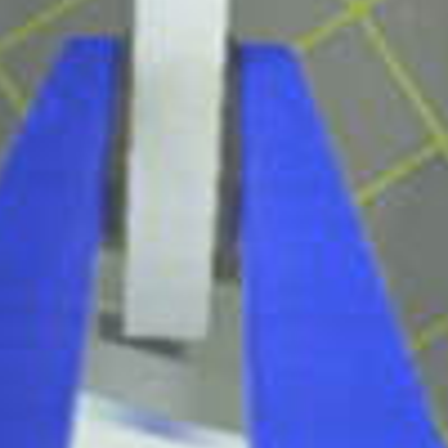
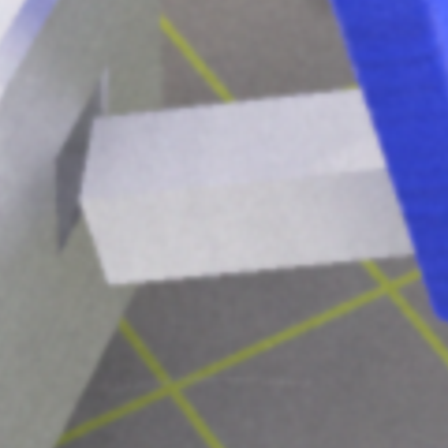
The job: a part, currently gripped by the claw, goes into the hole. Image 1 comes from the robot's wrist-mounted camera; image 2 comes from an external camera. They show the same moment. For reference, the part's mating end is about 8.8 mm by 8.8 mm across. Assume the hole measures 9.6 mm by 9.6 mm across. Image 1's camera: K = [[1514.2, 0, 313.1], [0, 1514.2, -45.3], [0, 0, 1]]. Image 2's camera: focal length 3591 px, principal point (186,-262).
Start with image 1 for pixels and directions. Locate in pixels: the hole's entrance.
(142,332)
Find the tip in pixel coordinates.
(167,313)
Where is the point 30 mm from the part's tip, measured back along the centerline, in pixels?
(179,64)
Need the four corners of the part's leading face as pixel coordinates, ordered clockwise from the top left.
(129,289), (207,292), (206,338), (124,335)
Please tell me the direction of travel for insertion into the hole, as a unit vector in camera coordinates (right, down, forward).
[-0.32, 0.94, 0.08]
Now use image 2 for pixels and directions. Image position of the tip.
(101,201)
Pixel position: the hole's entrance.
(83,160)
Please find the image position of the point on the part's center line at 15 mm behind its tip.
(296,180)
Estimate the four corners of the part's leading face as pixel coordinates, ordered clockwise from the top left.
(94,118), (122,202), (109,284), (80,200)
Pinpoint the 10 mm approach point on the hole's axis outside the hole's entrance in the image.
(207,195)
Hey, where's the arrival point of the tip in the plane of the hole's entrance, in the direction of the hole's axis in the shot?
(73,193)
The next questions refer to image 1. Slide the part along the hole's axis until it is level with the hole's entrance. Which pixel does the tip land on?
(160,333)
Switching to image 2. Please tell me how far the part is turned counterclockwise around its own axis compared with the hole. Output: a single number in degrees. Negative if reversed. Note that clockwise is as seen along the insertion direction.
-1
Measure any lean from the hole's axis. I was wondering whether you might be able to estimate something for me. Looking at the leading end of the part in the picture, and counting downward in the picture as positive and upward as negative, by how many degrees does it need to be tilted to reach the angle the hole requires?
-21°
